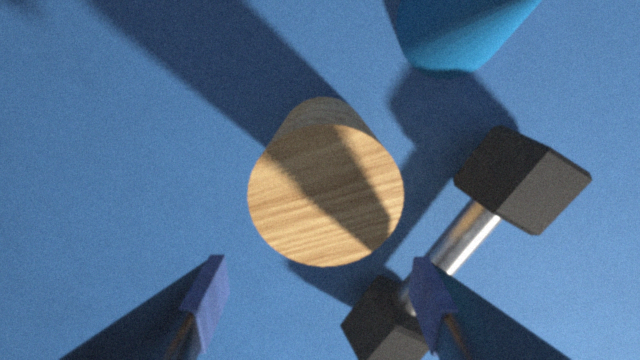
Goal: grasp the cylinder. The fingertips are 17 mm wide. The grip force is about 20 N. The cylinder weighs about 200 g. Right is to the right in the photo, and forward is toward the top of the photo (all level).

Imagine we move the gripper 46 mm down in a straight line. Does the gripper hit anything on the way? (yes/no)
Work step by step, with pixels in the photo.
Path of the gripper's tip: (319, 275) to (319, 219)
Height above the table: 115 mm to 69 mm
Nothing is in the way.
Answer: no
